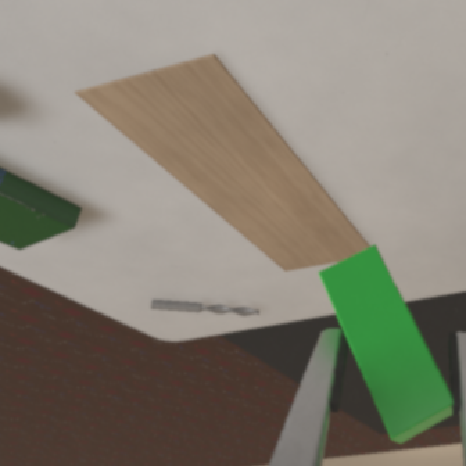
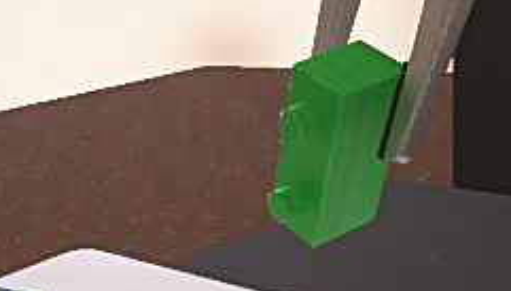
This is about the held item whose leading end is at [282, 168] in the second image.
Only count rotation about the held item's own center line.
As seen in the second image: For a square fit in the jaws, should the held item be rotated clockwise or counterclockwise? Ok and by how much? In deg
28.3° counterclockwise
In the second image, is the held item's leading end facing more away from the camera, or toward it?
Toward
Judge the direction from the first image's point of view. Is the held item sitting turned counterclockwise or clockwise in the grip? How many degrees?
28.3° counterclockwise
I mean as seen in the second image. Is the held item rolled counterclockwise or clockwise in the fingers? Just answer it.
Clockwise
